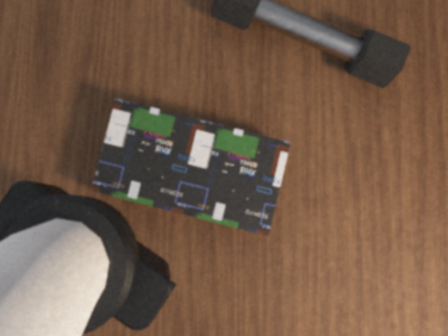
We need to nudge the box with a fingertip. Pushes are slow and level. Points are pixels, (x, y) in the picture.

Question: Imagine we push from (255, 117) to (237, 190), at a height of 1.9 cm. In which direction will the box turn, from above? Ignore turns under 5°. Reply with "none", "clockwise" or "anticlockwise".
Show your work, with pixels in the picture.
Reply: In the picture, it goes mostly down.
The center of mass is at (189, 168).
The push's line passes right of the center of mass.
Pushing down, right of the center of mass, turns it clockwise.
Answer: clockwise
